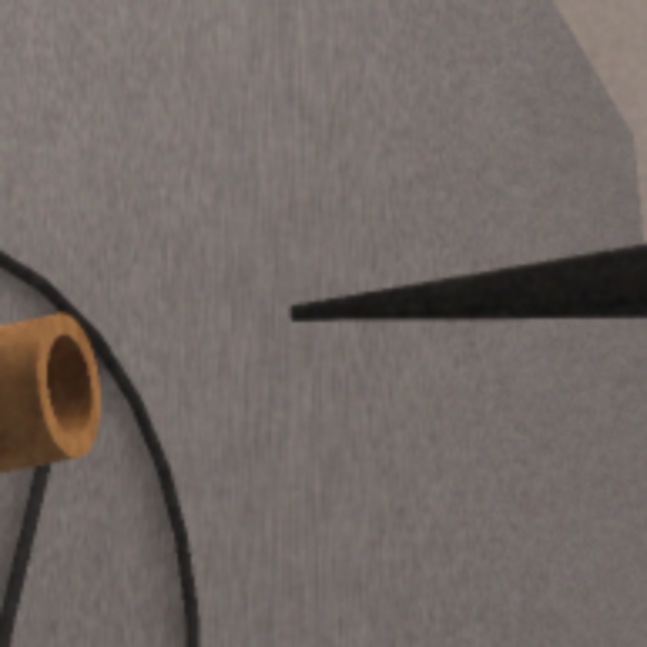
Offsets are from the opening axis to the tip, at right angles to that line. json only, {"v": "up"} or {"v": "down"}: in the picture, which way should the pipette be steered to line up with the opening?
{"v": "down"}
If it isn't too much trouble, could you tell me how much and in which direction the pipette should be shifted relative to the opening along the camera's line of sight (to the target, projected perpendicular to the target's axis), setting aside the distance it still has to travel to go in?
10.7 mm toward the camera
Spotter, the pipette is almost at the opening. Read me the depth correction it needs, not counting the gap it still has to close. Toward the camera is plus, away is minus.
+10.7 mm
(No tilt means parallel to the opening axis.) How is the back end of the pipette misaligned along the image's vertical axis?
Tilted down
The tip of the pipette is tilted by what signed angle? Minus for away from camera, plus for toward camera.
+4°
